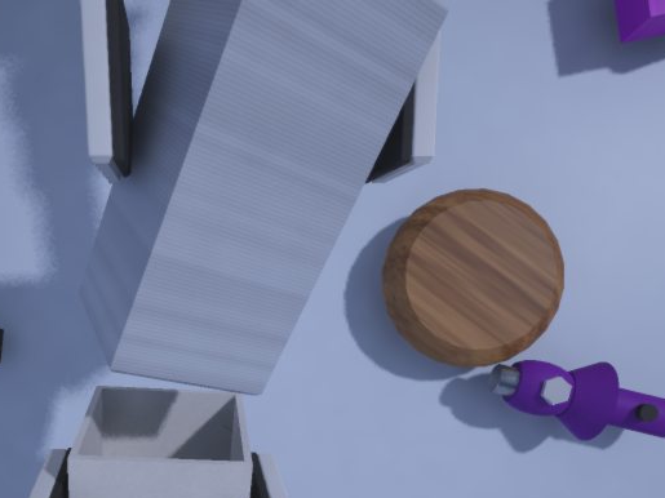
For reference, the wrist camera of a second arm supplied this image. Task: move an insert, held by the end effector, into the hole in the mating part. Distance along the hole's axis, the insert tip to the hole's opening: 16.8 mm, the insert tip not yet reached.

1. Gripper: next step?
Swing the insert's rear end 18° to the left and 4° away from the viewer, pivoting on its tip. Twist it 21° clockwise, as seen from its rear end. Shift the insert 0.6 mm to the right and 2.0 mm away from the viewer. Then slide it straight in.
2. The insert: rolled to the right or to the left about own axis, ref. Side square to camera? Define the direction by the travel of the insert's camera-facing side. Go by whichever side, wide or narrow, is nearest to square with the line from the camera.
right
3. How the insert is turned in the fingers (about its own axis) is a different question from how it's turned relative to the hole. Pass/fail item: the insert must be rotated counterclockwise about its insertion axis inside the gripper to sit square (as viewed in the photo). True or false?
False
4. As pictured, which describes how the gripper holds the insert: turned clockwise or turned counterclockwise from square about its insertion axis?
It's held turned counterclockwise from square.
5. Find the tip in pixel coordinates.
(165,346)
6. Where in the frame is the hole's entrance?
(165,421)
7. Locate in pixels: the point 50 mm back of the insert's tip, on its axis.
(273,71)
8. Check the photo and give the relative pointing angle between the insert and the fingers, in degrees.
27°
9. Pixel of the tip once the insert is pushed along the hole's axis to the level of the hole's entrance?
(162,425)
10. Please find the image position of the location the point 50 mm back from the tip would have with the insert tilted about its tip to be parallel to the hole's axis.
(174,45)
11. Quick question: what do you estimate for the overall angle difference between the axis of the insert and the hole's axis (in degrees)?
19°
